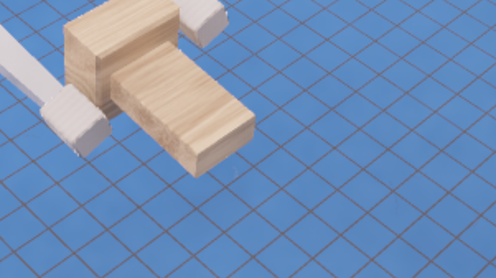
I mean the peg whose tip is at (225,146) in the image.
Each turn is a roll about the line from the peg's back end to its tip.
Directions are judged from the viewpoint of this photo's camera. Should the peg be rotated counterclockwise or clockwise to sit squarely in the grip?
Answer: counterclockwise
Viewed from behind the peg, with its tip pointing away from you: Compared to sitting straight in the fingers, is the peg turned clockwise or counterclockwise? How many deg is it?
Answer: counterclockwise, 20°
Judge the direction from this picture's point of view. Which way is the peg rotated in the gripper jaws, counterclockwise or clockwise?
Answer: clockwise
